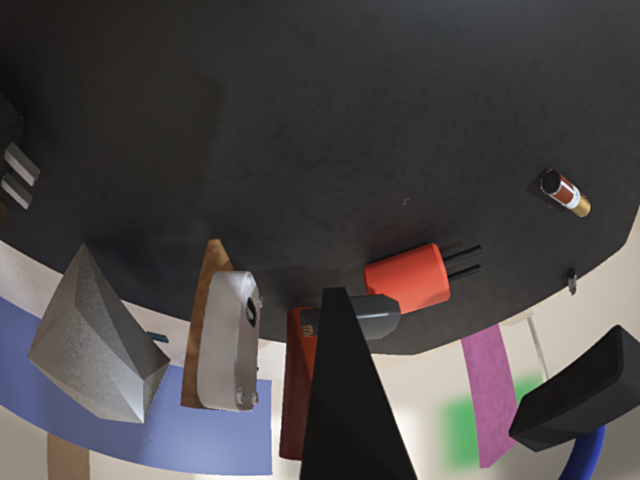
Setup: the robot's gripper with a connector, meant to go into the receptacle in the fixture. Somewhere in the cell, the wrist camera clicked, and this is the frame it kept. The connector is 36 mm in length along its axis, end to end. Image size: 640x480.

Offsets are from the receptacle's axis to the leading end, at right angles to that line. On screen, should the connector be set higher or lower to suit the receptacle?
higher
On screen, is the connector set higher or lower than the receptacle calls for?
lower
